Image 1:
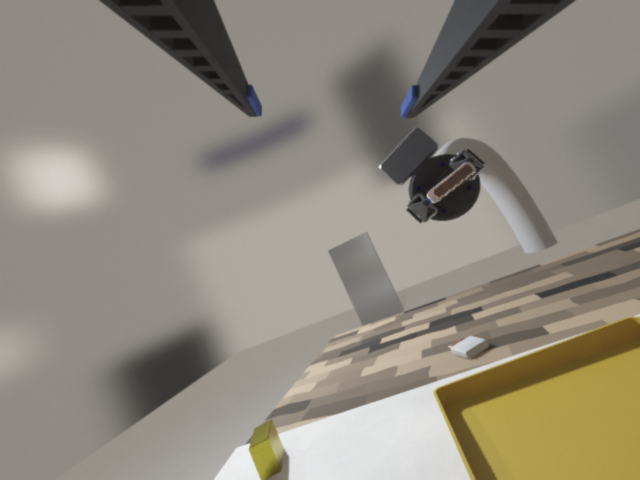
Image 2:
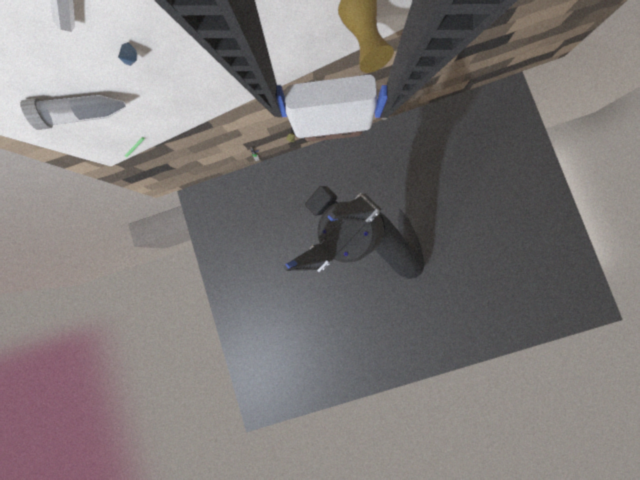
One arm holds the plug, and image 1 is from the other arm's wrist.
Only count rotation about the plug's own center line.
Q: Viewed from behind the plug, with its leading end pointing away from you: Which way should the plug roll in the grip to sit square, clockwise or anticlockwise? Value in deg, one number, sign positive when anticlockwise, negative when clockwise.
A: -6

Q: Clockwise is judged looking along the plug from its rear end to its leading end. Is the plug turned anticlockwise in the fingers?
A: Yes

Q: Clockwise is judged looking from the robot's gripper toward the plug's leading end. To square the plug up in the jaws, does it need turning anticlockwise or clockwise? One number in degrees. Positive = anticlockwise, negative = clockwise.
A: -6
